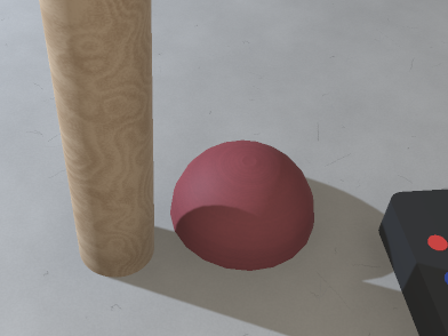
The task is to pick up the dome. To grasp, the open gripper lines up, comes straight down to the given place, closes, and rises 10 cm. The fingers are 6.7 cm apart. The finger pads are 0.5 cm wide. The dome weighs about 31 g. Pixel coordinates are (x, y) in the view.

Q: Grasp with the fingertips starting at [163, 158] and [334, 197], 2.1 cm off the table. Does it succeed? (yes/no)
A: no
